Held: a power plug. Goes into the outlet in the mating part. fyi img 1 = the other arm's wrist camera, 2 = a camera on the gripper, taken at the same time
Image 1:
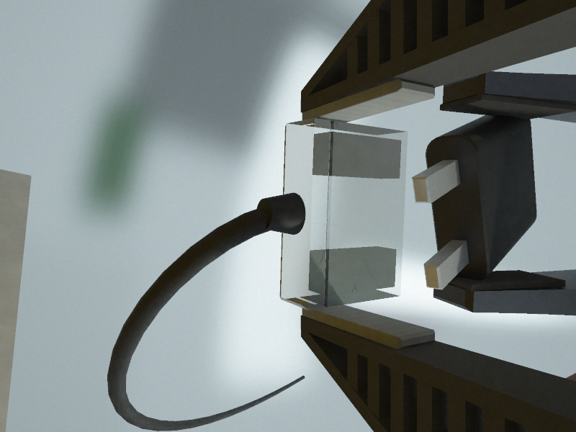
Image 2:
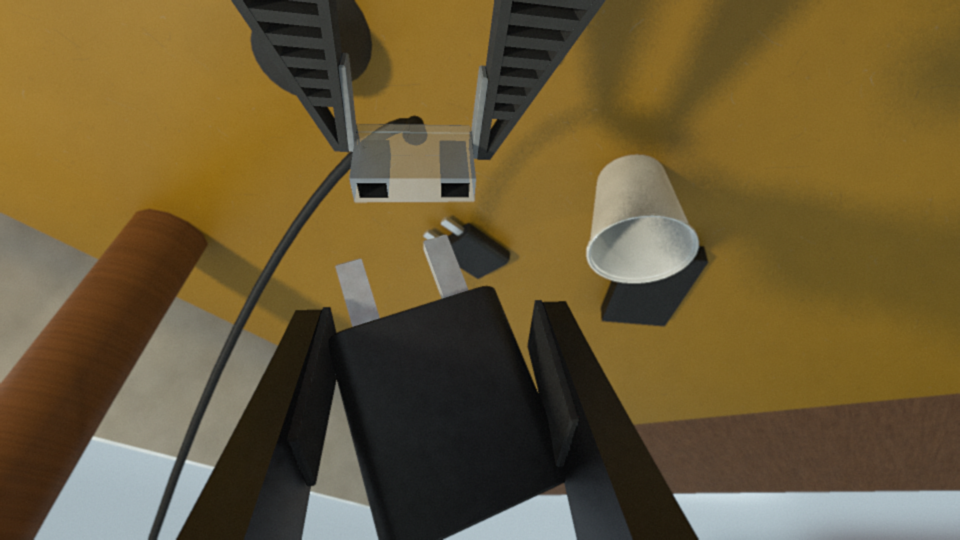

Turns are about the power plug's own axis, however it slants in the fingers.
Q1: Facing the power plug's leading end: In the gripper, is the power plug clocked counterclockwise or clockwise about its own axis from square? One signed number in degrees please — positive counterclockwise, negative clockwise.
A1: 2
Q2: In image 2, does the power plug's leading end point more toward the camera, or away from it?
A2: away
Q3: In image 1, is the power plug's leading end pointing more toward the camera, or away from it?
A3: toward
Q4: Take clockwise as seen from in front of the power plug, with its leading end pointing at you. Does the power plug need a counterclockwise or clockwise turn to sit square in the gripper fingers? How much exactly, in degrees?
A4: 2° clockwise
